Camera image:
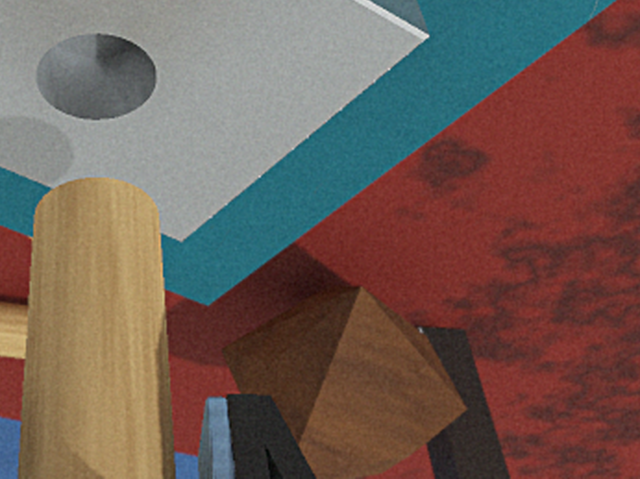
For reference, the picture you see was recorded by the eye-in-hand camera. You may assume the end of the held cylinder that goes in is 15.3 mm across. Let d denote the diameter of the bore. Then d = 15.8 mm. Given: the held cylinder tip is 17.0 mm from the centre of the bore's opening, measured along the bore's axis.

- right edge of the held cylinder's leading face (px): (159, 219)
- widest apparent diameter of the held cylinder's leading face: 125 px
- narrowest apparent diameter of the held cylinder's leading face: 81 px
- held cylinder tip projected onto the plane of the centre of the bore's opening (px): (97, 117)

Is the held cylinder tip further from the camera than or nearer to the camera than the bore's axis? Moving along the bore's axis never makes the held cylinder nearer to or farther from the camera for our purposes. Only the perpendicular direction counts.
further

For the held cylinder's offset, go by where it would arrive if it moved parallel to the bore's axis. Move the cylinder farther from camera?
No
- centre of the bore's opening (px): (96, 78)
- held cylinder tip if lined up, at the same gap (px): (95, 180)
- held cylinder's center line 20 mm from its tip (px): (96, 366)
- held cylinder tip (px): (96, 219)
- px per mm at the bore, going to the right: 7.7

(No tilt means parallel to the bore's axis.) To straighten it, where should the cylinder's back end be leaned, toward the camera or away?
It should be leaned away from the camera.
